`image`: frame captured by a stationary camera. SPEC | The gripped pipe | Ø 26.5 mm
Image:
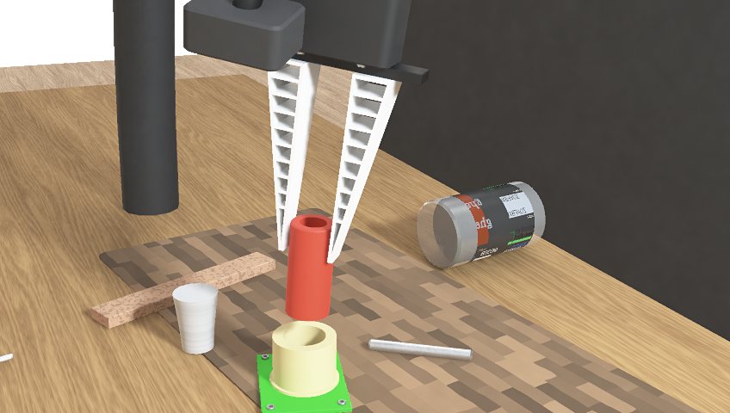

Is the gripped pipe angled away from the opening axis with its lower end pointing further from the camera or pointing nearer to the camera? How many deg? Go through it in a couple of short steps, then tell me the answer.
If it were straight, the gripped pipe would be seen about 64° from end-on
It's seen about 62° from end-on
Its tail end leans 64 - 62 = 2° nearer to the camera, so its lower end points further from the camera
So: Further, 2 degrees
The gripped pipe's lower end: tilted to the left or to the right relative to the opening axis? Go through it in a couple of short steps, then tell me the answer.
Lower end at (307, 310)
50 mm back along its center line: (312, 234)
If it were straight, that would be at (307, 233)
The difference has a component of 5.4 px to the right
At about 1.73 px/mm, that's 5.4 / 1.73 = 3.1 mm
Its tail end leans asin(3.1 / 50) = 4° that way, so its lower end points to the left
So: Left
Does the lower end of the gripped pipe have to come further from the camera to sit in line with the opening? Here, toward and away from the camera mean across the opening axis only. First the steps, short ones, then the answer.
Lower end at (307, 310), opening at (304, 335)
Gap along the axis ≈ 22.5 mm
Pushed straight in, it lands at (307, 344)
Its miss has a component of 8.6 px nearer to the camera
Scale that way ≈ 0.78 px/mm
Offset = 8.6 / 0.78 = 11.0 mm
So: Yes
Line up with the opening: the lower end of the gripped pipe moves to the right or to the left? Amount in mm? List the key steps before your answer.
Lower end at (307, 310), opening at (304, 335)
Gap along the axis ≈ 22.5 mm
Pushed straight in, it lands at (307, 344)
Its miss has a component of 2.7 px to the right
Scale that way ≈ 1.63 px/mm
Offset = 2.7 / 1.63 = 1.7 mm
So: Left, 1.7 mm
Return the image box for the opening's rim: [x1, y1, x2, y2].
[282, 325, 325, 345]
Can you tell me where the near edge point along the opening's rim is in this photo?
(304, 345)
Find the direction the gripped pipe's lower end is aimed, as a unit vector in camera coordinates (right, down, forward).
[-0.09, 0.93, 0.36]
